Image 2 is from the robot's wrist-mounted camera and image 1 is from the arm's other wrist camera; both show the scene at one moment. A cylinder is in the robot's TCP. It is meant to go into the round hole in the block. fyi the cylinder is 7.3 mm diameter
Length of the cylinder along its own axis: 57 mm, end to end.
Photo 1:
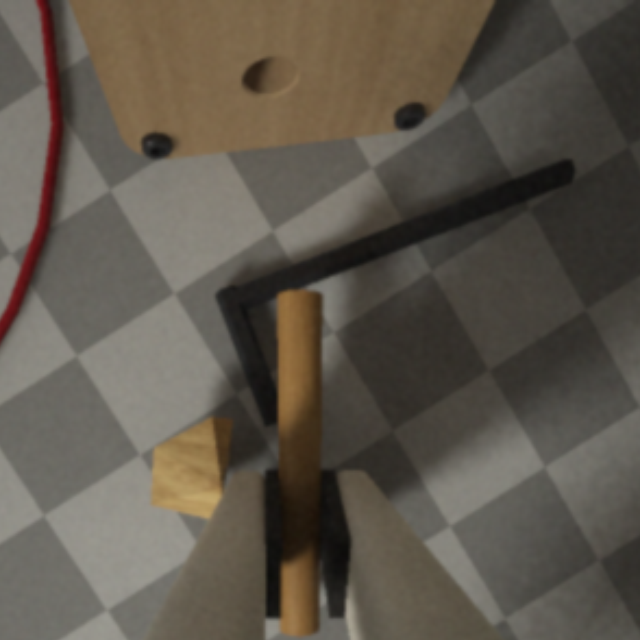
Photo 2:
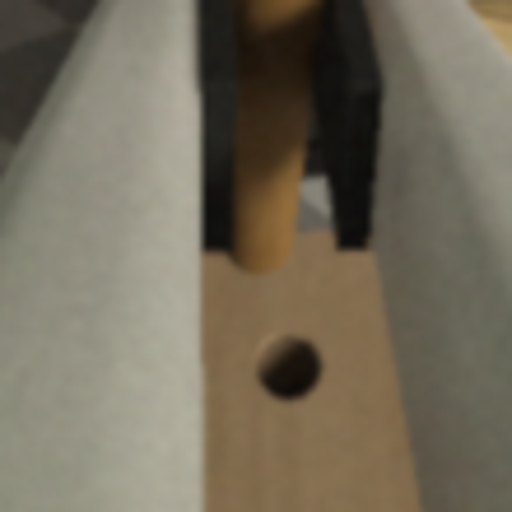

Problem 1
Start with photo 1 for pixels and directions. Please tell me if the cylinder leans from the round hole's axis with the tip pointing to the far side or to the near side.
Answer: near side

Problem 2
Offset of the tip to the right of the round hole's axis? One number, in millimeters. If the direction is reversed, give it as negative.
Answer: 1

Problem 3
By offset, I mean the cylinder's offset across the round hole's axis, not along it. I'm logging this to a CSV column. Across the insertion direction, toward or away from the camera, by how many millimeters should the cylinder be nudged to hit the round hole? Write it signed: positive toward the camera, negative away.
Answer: 5

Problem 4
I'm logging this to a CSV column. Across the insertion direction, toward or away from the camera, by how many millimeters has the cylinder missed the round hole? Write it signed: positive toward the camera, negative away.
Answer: -5

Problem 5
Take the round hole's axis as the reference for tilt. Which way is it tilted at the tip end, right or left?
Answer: right

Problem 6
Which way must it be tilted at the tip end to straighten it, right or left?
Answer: left
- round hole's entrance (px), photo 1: (270, 78)
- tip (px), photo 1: (300, 295)
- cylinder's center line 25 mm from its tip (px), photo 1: (300, 450)
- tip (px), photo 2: (258, 243)
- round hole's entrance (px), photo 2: (287, 366)
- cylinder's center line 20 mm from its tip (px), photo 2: (265, 141)
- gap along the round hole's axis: 31 mm
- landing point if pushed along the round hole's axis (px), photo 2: (278, 331)
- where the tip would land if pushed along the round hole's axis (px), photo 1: (276, 97)
